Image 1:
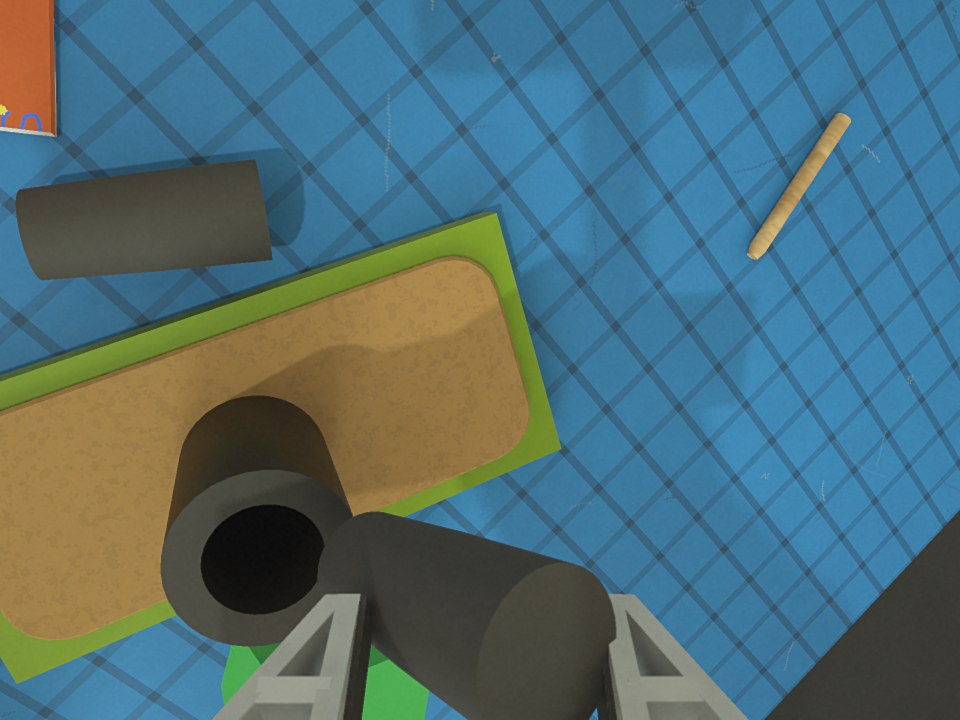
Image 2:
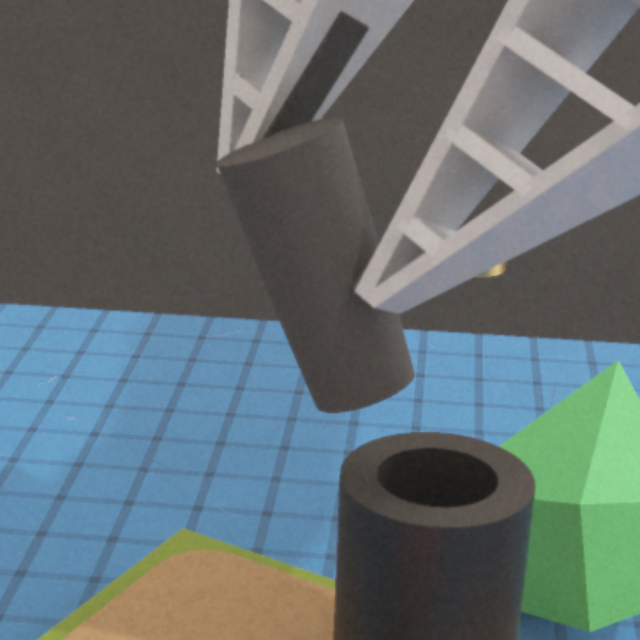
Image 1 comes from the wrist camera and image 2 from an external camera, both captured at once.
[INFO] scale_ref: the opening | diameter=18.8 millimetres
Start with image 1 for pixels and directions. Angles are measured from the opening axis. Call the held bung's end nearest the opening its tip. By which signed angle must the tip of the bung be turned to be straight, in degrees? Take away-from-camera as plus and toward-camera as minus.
-8°

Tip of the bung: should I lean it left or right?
Right.

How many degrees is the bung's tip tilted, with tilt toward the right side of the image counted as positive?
-20°

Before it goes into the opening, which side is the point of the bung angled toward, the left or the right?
It's angled toward the left.

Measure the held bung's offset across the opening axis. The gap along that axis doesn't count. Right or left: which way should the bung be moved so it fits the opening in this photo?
left
